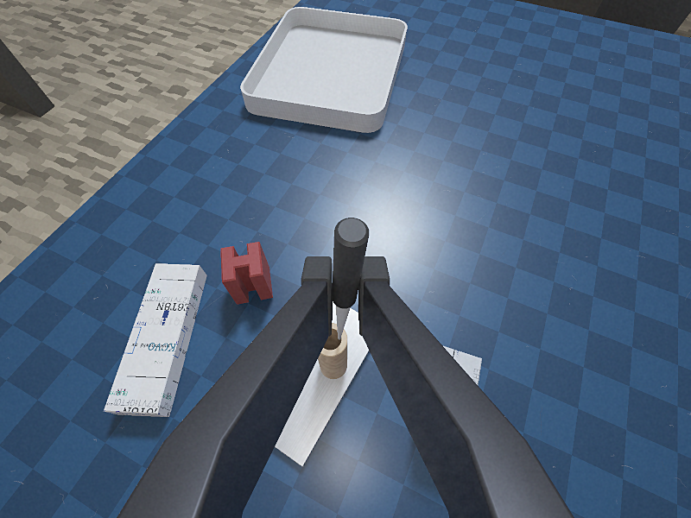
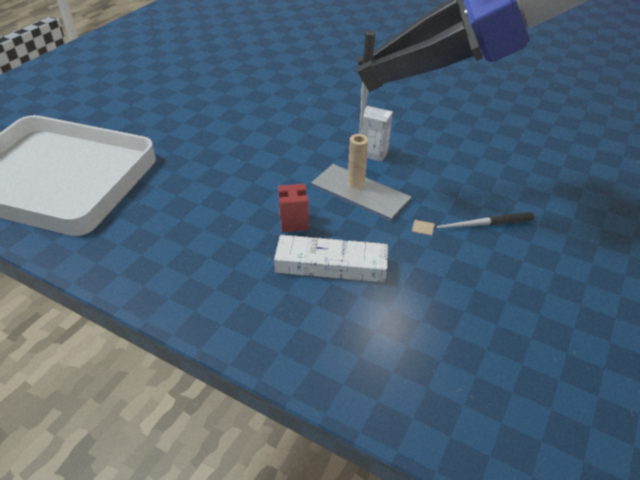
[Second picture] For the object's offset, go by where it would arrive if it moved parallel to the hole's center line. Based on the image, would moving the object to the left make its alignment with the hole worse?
No
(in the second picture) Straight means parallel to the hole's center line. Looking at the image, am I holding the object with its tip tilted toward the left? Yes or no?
Yes
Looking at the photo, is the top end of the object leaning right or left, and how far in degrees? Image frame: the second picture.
Right, 2°
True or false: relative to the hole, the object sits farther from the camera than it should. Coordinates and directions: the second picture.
True
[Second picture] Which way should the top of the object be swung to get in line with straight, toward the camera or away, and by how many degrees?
Toward the camera, 3°
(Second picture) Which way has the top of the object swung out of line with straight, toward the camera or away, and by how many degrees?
Away from the camera, 3°
